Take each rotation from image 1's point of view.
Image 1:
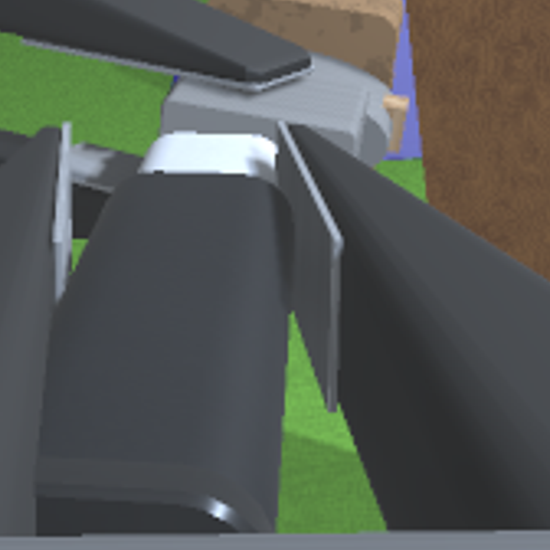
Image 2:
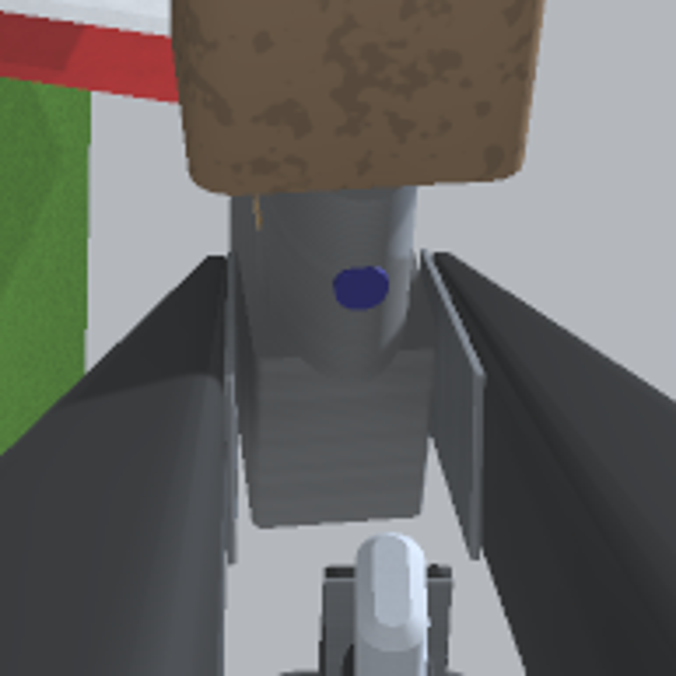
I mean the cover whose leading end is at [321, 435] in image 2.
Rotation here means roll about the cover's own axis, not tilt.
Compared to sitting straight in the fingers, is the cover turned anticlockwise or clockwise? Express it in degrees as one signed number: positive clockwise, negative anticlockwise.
+6
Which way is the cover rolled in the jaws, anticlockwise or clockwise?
clockwise
